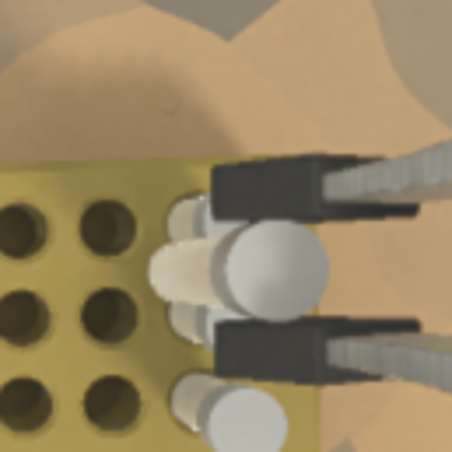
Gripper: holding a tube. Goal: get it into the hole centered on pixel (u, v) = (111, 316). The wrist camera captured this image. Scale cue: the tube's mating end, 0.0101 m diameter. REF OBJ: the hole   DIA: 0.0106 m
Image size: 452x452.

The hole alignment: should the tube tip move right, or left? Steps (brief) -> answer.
Leading end at (178, 272), hole at (111, 316)
Gap along the axis ≈ 21.0 mm
Pushed straight in, it lands at (153, 269)
Its miss has a component of 41.9 px right
Scale that way ≈ 5.53 px/mm
Offset = 41.9 / 5.53 = 7.6 mm
Answer: left
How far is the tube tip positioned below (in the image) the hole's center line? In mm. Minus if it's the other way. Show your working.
Leading end at (178, 272), hole at (111, 316)
Gap along the axis ≈ 21.0 mm
Pushed straight in, it lands at (153, 269)
Its miss has a component of 46.6 px up in the image
Scale that way ≈ 5.45 px/mm
Offset = 46.6 / 5.45 = 8.6 mm
Answer: -8.6
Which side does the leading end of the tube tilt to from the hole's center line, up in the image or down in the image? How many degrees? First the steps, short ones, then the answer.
Leading end at (178, 272)
50 mm back along its center line: (271, 270)
If it were straight, that would be at (269, 281)
The difference has a component of 10.6 px up in the image
At about 8.2 px/mm, that's 10.6 / 8.2 = 1.3 mm
Its rear end leans asin(1.3 / 50) = 1° that way, so its leading end points down in the image
Answer: 1° down
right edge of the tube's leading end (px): (206, 272)
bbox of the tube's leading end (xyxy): [150, 244, 206, 299]
